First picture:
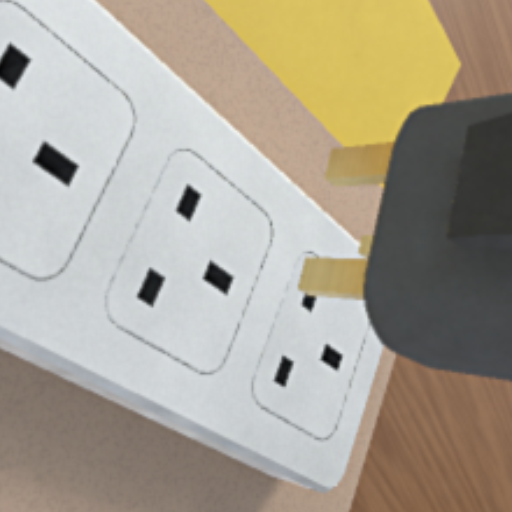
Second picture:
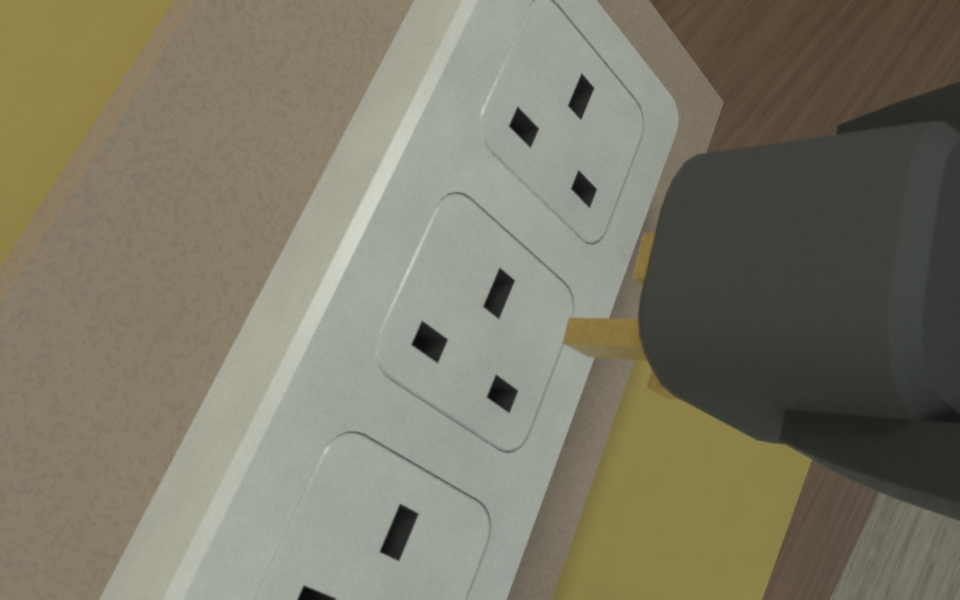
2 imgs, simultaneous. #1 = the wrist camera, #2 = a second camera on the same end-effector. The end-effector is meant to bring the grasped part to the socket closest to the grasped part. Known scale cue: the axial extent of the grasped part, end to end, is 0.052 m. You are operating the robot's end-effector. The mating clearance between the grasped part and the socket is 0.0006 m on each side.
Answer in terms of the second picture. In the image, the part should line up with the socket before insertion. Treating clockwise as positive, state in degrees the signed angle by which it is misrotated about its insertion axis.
-9°

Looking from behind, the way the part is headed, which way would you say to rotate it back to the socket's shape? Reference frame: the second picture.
Clockwise.

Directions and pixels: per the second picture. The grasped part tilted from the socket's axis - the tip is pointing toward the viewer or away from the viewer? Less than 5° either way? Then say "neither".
neither

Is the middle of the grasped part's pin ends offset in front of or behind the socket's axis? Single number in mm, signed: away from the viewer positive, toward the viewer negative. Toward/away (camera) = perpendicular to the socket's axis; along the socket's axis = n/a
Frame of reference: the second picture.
-6

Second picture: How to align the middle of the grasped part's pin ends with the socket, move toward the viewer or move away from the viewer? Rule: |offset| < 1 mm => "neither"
Away

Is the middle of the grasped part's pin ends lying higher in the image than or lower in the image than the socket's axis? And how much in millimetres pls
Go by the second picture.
Higher, 4 mm
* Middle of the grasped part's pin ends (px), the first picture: (347, 238)
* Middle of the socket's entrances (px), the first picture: (198, 263)
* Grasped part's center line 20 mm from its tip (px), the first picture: (438, 238)
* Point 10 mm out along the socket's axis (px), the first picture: (226, 265)
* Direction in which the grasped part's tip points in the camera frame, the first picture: [-0.69, 0.00, 0.72]
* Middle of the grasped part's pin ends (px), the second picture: (632, 304)
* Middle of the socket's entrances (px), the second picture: (485, 326)
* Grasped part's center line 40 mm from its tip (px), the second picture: (888, 305)
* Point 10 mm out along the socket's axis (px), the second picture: (522, 327)
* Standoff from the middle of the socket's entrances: 40 mm
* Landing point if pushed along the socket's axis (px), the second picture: (462, 303)
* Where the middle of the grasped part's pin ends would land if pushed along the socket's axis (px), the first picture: (212, 237)
